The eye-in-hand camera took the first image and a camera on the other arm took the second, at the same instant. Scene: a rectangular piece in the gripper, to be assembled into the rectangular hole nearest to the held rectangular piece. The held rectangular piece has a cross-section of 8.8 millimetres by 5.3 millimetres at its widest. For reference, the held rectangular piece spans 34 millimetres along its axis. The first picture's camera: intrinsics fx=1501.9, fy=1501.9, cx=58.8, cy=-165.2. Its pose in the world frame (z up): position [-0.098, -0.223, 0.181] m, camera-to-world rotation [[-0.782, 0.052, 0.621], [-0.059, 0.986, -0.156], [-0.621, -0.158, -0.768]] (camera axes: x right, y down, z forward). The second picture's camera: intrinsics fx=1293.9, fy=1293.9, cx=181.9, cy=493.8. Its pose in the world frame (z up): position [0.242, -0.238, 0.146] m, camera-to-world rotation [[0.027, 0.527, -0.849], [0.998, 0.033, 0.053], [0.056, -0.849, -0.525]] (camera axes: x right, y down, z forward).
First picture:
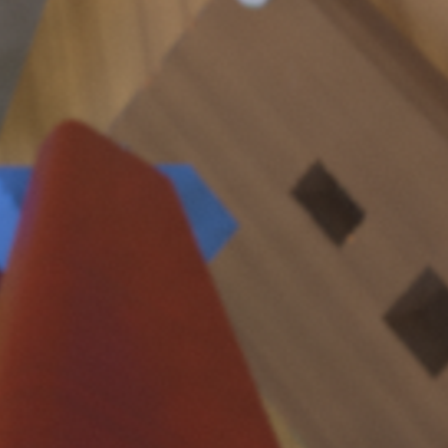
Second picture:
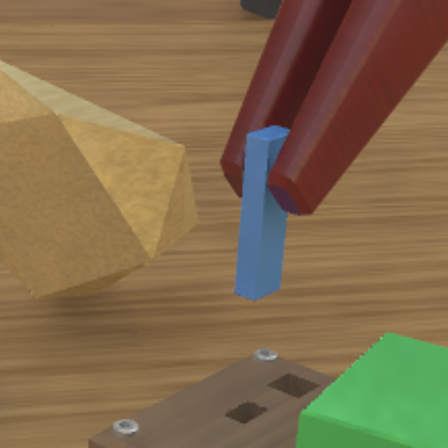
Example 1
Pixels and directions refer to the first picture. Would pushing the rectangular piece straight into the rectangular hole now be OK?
Yes. It's lined up and straight, so guide it straight in.
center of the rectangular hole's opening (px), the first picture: (327,203)
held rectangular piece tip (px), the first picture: (201,212)
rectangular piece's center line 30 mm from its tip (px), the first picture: (21,222)
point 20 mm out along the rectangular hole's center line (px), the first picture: (240,209)
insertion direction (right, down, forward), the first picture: [0.62, 0.16, 0.77]
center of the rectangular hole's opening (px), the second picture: (246,411)
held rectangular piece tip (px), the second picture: (257,292)
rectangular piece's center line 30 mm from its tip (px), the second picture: (269,150)
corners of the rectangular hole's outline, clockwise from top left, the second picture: (222,414), (248,400), (269,409), (243,423)
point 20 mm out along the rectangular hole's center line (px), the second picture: (253,328)
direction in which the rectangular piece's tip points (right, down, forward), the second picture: [-0.05, 0.85, 0.53]
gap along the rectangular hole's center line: 0.028 m
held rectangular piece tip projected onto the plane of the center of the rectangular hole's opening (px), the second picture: (246,411)
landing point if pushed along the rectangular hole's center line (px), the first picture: (328,204)
